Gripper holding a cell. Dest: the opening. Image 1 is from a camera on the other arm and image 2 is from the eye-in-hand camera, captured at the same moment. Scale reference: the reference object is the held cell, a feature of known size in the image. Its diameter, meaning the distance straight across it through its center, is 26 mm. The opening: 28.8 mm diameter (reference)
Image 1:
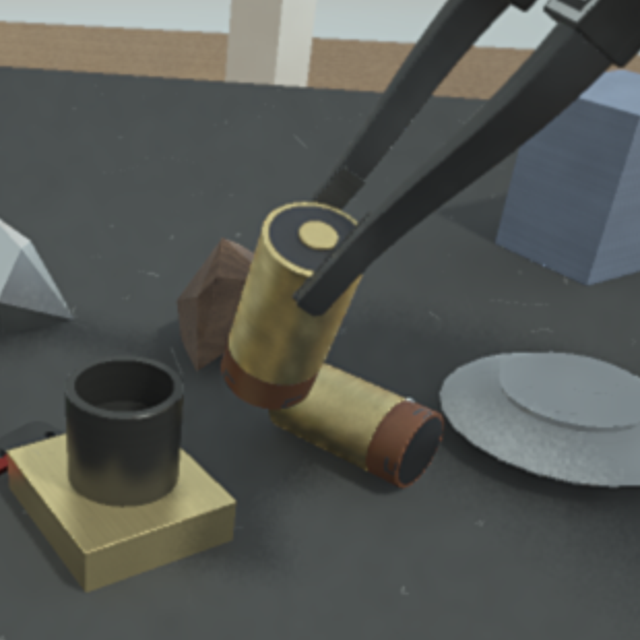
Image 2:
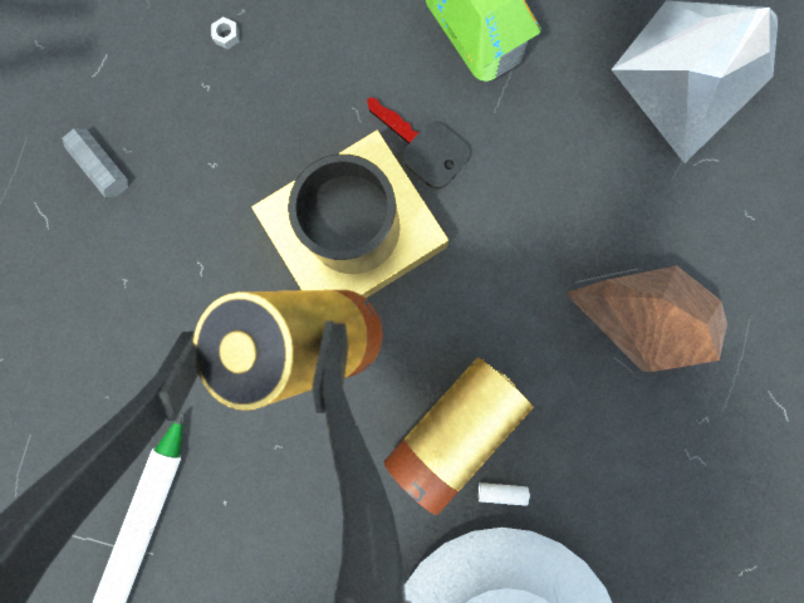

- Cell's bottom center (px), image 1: (266, 373)
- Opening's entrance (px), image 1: (124, 384)
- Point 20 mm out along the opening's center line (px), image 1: (125, 322)
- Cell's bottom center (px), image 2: (342, 332)
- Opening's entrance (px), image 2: (341, 206)
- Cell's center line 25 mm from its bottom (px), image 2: (299, 340)
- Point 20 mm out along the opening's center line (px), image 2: (331, 187)
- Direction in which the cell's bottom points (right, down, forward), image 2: [0.35, -0.02, 0.94]
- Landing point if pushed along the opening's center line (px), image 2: (344, 333)
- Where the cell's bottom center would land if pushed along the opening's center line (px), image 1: (265, 387)
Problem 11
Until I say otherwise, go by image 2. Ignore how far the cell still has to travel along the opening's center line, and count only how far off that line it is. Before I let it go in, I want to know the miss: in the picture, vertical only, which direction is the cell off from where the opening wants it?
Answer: Down
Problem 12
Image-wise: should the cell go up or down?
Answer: Up
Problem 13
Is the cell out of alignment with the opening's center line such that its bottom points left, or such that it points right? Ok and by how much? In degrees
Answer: 18.8° right
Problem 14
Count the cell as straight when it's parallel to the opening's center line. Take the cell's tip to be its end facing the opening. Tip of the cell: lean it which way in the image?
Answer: Left
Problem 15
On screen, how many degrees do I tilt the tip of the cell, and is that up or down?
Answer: 7.1°, down
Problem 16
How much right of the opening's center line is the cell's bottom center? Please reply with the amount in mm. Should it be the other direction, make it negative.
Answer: 1.4
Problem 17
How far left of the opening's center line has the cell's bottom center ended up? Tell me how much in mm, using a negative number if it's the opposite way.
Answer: -1.4
